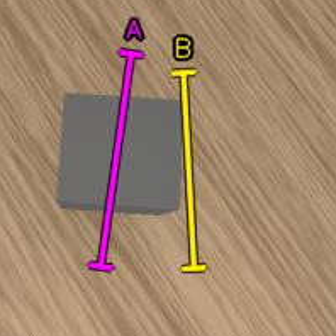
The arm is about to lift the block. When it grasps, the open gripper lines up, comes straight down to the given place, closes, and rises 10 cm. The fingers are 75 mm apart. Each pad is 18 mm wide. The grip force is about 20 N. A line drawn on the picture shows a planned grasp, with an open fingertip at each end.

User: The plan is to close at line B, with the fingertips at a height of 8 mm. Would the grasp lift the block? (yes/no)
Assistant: no
